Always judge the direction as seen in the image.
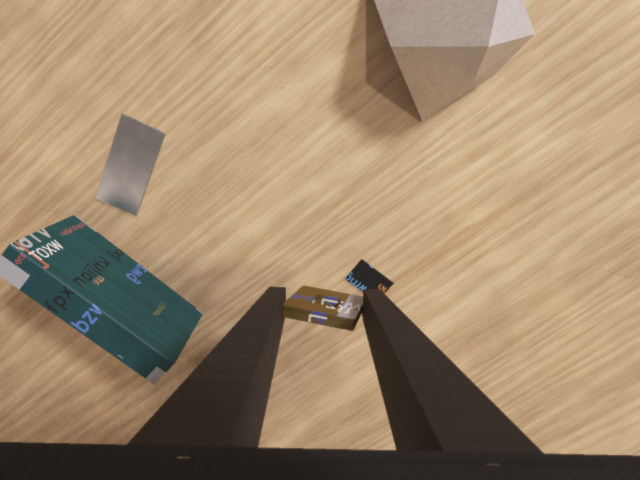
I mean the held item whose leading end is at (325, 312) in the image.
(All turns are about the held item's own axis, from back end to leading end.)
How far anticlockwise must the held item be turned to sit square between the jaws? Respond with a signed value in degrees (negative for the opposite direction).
15
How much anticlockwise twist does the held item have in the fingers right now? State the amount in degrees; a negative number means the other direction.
-15
